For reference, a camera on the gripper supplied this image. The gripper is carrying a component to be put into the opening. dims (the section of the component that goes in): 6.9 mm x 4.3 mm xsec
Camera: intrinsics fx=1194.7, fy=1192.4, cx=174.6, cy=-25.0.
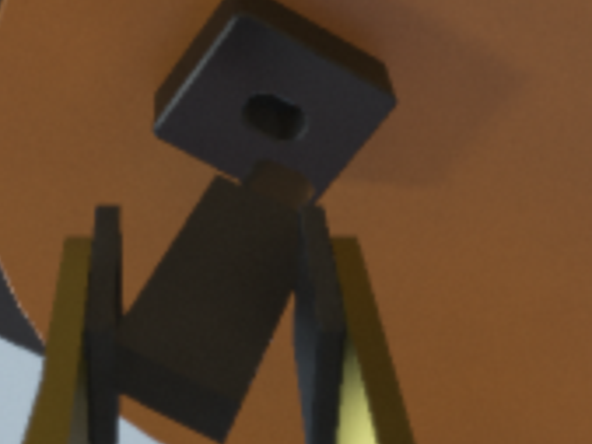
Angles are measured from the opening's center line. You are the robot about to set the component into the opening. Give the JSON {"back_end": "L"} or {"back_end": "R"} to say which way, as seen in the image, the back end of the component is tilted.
{"back_end": "L"}
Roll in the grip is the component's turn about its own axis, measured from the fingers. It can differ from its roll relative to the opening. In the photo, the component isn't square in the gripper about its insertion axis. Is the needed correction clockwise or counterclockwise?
Counterclockwise
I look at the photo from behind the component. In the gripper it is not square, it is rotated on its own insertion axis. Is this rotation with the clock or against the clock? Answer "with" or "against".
with
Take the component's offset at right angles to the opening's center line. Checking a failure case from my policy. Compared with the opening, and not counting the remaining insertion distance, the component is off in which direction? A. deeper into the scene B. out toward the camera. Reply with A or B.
B
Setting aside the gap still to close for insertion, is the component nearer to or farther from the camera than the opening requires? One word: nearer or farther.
nearer
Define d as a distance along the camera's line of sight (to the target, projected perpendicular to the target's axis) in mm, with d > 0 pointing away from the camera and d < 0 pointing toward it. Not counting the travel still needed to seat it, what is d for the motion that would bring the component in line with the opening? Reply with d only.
1
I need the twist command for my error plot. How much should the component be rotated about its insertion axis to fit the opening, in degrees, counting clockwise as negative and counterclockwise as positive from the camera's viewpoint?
-16°
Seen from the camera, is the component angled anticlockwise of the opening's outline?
Yes
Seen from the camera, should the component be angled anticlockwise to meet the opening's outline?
No
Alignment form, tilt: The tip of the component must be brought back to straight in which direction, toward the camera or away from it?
The tip must be brought back 7° toward the camera.
